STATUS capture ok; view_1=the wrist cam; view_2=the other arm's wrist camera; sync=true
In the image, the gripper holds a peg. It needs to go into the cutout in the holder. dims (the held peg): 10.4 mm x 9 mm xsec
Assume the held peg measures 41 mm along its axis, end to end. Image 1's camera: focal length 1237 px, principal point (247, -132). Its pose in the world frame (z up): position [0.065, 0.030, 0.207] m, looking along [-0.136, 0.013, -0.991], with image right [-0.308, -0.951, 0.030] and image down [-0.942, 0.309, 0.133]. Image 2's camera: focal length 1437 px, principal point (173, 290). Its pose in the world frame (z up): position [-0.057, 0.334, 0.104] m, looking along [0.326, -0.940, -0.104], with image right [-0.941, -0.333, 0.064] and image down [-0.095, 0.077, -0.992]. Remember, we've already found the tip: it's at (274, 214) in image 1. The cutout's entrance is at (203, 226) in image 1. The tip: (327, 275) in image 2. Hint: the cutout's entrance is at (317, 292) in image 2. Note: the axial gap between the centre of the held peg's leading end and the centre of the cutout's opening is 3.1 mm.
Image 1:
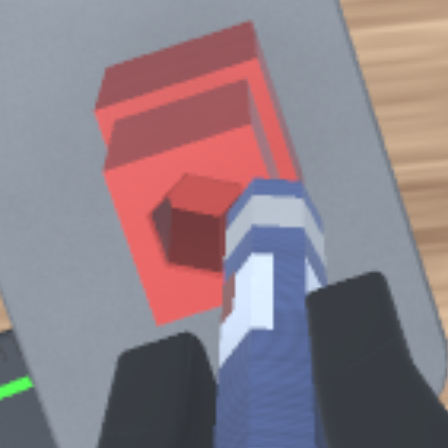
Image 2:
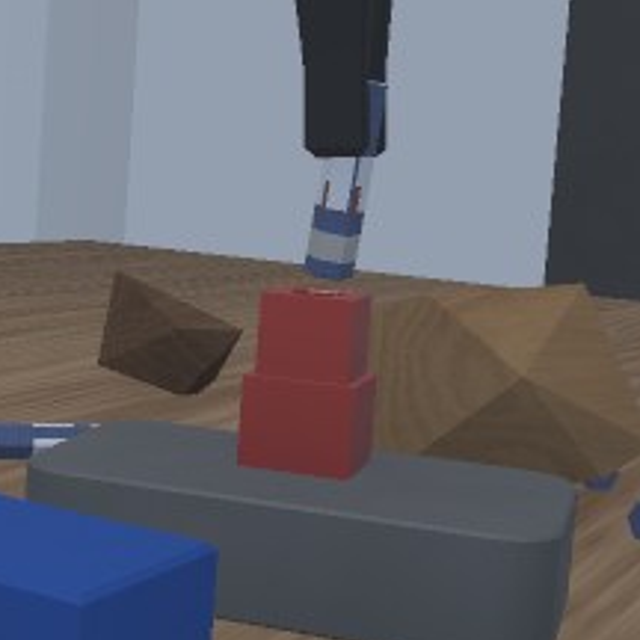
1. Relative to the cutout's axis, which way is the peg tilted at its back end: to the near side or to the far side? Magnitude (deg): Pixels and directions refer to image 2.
Near side, 6°
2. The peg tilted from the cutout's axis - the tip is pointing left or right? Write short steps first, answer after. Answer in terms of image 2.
Tip at (327, 275)
20 mm back along its center line: (344, 181)
If it were straight, that would be at (335, 179)
The difference has a component of 9.6 px right
At about 4.86 px/mm, that's 9.6 / 4.86 = 2.0 mm
Its back end leans asin(2.0 / 20) = 6° that way, so its tip points left
Answer: Left
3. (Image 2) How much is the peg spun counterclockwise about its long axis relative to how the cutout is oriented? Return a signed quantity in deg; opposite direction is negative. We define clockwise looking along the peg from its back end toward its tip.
8
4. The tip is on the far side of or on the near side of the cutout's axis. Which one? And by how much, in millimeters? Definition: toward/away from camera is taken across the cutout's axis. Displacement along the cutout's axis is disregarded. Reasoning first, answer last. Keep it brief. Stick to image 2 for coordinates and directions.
Image 2: tip at (327, 275), cutout at (317, 292)
Image 1: tip at (274, 214), cutout at (203, 226)
Let g be the gap along the axis, d the offset away from image 2's camera, and s the offset to the right in image 2
s ≈ 1.9 mm
In image 2 it looks 3.9 mm out along the axis: 1.0 g + 0.1 d = 3.9
In image 1 it looks 7.7 mm across the axis (right is positive): 0.85 d + 0.53 s = 7.7
Solving: g = 3.1 mm, d = 7.9 mm
Answer: Far side, 7.9 mm
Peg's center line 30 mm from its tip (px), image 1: (276, 404)
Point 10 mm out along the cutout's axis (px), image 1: (203, 266)
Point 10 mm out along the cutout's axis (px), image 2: (321, 243)
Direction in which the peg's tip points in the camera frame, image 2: [-0.15, 0.96, 0.22]
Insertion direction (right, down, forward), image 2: [-0.06, 0.99, 0.10]
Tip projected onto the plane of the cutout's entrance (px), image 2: (326, 289)
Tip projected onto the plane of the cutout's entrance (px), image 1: (273, 203)
